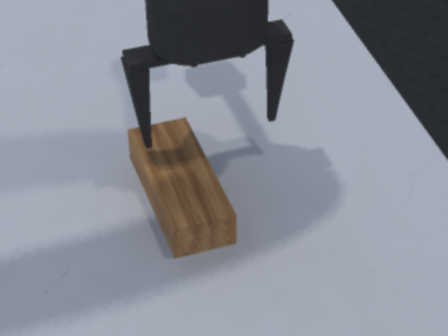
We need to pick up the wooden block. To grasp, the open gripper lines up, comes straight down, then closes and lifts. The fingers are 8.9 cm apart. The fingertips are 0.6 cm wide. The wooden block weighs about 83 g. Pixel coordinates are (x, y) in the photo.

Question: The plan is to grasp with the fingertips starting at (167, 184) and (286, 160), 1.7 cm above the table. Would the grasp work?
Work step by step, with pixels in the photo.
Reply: Way in: a finger hits the wooden block at (167, 176).
Answer: No
